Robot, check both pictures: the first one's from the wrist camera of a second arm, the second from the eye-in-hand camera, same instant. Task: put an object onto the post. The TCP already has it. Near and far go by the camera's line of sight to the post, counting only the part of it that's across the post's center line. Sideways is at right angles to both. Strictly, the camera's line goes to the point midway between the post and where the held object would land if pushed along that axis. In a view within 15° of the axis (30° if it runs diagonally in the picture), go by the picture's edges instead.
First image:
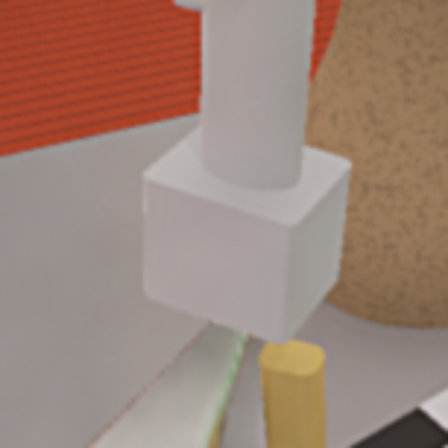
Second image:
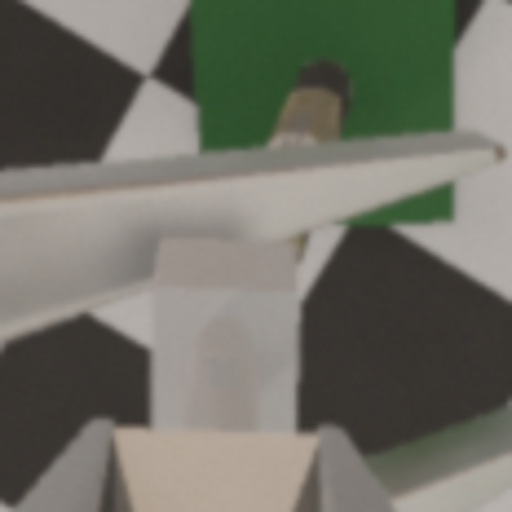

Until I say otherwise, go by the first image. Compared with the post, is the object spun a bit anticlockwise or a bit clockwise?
clockwise
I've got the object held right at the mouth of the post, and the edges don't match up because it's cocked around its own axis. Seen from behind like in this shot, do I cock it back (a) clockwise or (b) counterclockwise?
b
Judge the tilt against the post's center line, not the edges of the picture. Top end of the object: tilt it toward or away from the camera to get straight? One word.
toward
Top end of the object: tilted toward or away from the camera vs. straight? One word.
away
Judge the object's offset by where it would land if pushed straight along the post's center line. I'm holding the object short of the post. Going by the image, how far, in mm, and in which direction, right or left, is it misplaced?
4.9 mm, left
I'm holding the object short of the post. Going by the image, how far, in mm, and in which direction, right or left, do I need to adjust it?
4.9 mm, right
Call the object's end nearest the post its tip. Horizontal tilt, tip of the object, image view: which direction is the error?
Left
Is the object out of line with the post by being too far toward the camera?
No
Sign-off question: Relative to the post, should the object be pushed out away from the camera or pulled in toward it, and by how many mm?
In toward the camera, 2.9 mm
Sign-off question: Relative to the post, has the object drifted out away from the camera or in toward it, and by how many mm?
Out away from the camera, 2.9 mm
